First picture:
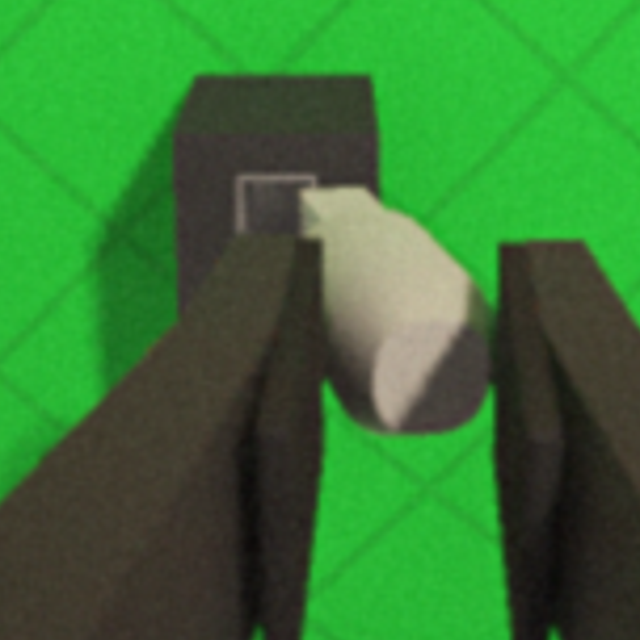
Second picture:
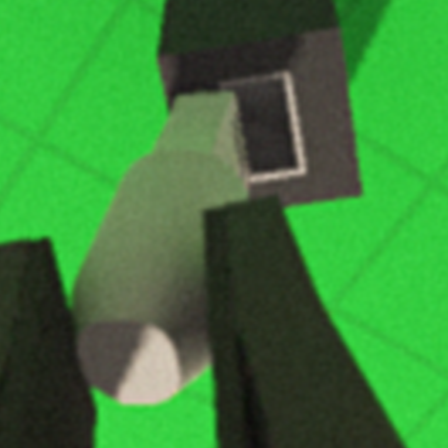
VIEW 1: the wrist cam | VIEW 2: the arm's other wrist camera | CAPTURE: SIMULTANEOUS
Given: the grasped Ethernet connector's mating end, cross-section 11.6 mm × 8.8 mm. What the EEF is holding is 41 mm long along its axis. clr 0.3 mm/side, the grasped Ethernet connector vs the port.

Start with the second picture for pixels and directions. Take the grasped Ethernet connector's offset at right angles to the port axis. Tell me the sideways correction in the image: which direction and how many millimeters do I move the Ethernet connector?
Right, 5.6 mm

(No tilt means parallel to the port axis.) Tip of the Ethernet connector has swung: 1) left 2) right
2

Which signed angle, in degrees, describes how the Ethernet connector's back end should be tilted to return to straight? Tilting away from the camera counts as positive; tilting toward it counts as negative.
-4°

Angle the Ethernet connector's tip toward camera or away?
away
